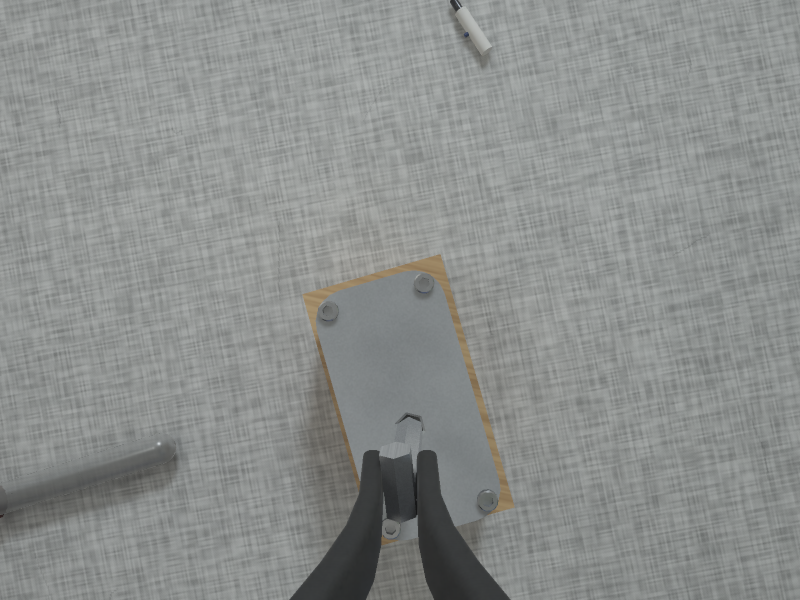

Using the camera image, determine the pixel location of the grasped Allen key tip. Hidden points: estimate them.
x=410, y=428

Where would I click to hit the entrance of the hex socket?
x=410, y=427

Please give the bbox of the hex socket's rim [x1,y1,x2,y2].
[397, 415, 422, 440]

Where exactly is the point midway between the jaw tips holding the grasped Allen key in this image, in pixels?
x=399, y=474

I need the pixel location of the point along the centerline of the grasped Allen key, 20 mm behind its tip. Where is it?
x=405, y=464

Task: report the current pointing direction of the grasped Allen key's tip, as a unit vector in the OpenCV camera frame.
[0.08, -0.25, 0.97]

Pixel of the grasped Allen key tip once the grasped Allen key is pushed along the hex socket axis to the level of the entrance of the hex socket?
x=410, y=416

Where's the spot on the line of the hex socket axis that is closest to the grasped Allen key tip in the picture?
x=410, y=441

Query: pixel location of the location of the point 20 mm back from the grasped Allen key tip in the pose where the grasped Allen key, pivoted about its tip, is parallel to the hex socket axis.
x=410, y=443

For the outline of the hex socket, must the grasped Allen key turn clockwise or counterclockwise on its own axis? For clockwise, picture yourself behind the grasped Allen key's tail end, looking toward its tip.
counterclockwise

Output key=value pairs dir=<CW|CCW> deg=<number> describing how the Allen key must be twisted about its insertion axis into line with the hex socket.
dir=CCW deg=11

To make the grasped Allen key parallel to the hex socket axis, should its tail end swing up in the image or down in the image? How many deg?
16 deg up

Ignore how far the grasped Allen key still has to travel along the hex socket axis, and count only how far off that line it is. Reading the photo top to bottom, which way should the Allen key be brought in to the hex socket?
Toward the bottom

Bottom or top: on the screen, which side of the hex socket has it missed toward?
top

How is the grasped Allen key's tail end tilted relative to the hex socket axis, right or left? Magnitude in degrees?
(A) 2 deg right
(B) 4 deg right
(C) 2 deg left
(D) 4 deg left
D

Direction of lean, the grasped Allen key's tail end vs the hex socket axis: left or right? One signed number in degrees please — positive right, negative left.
-4
